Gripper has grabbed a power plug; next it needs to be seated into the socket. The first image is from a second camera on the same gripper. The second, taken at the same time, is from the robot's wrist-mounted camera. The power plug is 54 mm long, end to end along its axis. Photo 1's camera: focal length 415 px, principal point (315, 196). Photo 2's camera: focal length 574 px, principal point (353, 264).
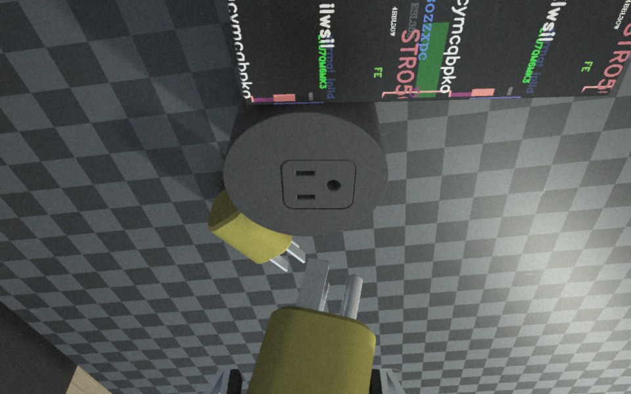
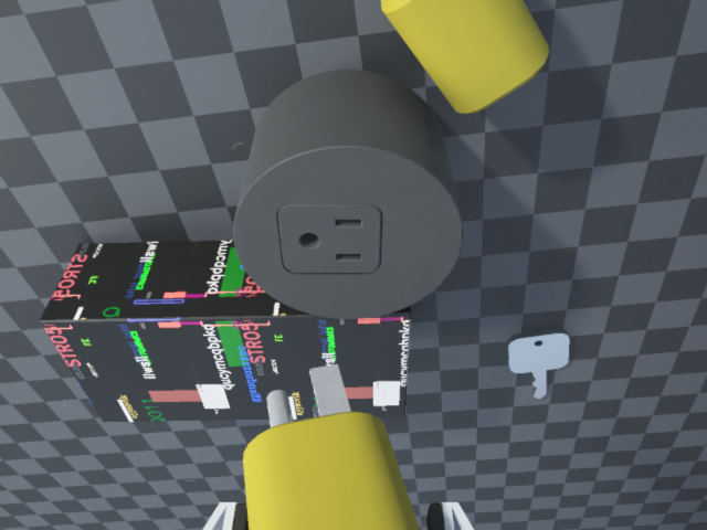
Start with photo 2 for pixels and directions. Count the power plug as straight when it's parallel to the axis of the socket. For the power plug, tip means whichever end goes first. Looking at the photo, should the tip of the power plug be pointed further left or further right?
It should be pointed further right.

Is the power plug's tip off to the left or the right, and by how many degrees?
The left, 12°

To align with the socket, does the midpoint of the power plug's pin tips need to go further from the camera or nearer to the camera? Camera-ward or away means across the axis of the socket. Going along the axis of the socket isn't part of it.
Nearer

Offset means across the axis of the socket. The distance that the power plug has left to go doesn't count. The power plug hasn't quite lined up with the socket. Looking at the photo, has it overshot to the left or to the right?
It has overshot to the left.

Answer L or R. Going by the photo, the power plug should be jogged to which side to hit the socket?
R

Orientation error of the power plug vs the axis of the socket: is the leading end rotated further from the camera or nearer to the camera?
Further

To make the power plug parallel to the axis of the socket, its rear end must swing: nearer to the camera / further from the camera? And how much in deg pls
Further, 8°
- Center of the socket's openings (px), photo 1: (318, 185)
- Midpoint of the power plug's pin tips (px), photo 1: (336, 273)
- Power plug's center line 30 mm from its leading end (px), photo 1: (313, 374)
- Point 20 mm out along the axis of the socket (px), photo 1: (318, 223)
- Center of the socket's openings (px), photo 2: (330, 241)
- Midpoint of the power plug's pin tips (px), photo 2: (302, 390)
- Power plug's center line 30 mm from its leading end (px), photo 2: (327, 510)
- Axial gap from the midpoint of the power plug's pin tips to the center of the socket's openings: 45.8 mm
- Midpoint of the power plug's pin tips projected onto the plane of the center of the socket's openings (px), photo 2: (313, 255)
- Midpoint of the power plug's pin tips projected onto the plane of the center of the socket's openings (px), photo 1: (331, 175)

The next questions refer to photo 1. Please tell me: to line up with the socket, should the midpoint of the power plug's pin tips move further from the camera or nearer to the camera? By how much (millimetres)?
Further, 5.1 mm

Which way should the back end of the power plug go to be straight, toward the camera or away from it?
Toward the camera, by 7°.

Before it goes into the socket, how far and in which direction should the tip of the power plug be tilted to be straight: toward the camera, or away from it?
7° away from the camera
